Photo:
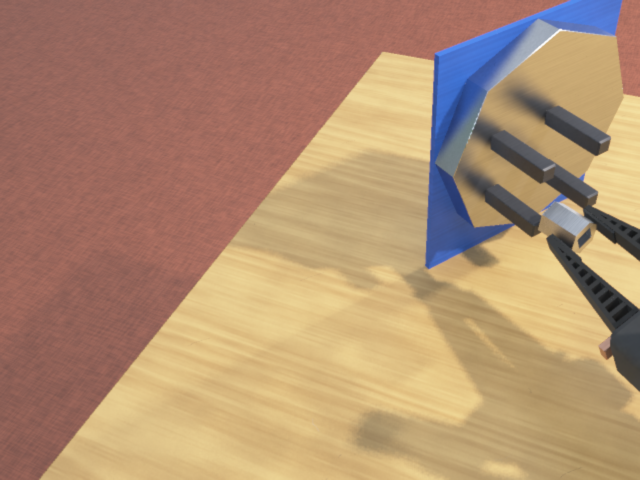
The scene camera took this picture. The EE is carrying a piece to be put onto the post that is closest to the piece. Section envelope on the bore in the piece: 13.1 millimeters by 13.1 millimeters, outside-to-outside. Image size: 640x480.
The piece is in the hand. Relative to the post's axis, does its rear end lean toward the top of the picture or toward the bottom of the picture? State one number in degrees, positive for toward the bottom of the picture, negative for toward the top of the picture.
-3
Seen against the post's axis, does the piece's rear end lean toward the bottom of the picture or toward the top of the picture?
Up
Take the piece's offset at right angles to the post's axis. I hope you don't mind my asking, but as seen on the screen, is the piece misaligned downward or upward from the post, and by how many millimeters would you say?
Upward, 12 mm
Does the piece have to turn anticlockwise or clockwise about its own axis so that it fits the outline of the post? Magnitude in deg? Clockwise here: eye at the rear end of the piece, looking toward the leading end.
23° clockwise
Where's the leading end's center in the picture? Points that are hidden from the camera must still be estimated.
(550, 216)
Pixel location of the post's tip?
(539, 228)
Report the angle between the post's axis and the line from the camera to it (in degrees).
61
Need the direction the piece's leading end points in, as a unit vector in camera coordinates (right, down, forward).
[-0.60, -0.52, 0.61]
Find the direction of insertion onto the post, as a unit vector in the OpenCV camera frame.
[-0.53, -0.55, 0.65]
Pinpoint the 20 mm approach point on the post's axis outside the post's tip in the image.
(559, 243)
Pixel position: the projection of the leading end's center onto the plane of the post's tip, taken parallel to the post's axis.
(549, 215)
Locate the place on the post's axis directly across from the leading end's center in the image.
(540, 229)
